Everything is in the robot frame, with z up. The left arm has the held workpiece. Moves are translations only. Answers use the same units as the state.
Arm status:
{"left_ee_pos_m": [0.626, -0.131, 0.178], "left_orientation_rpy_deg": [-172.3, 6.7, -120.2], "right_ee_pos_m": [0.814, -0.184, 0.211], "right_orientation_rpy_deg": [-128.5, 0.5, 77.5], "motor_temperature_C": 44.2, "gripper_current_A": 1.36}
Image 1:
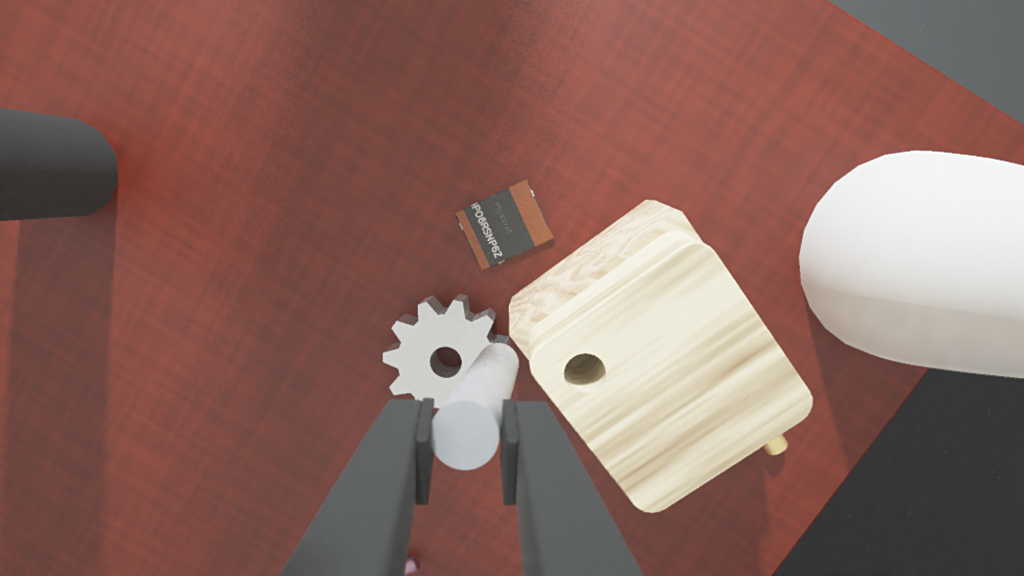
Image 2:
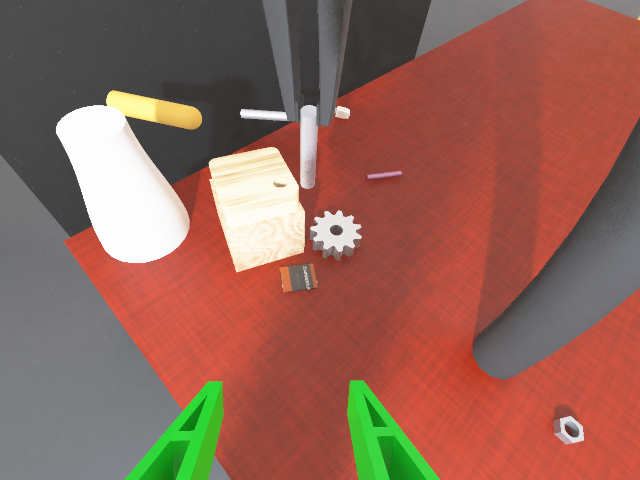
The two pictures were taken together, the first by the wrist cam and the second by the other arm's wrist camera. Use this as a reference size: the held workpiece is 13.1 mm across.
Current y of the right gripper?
-0.184 m
